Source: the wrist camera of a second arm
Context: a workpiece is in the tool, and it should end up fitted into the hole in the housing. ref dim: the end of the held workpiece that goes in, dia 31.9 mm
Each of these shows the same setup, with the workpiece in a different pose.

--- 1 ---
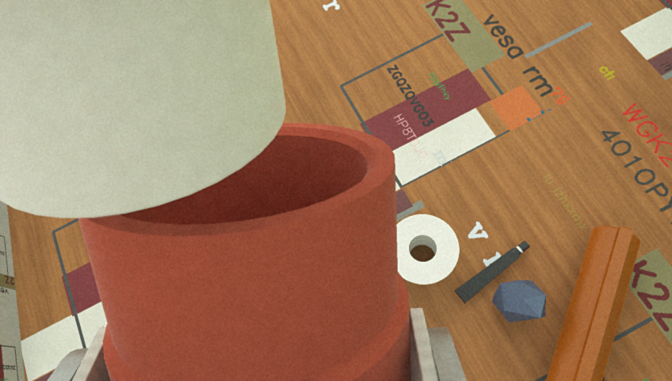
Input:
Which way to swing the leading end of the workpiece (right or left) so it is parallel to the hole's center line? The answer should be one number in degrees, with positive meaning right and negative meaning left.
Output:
-5
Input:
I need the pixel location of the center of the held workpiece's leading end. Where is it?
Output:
[143, 123]
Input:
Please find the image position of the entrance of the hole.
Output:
[241, 164]
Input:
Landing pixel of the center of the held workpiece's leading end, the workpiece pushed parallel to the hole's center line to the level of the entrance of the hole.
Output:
[159, 199]

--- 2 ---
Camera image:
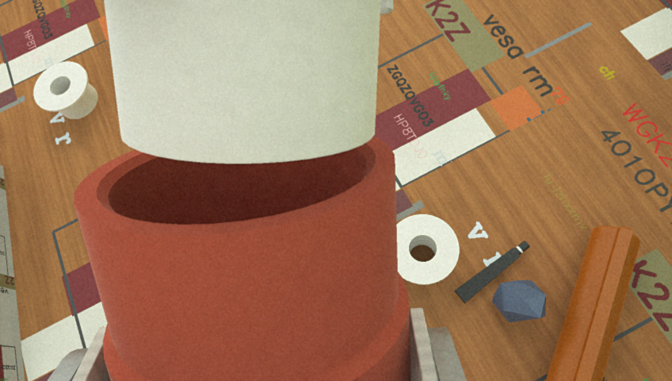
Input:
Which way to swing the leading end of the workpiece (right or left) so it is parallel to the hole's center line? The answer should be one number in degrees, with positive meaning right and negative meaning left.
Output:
5
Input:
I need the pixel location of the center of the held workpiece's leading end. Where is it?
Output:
[252, 127]
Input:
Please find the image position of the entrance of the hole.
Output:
[241, 164]
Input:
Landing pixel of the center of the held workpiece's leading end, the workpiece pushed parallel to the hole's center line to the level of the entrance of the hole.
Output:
[258, 167]
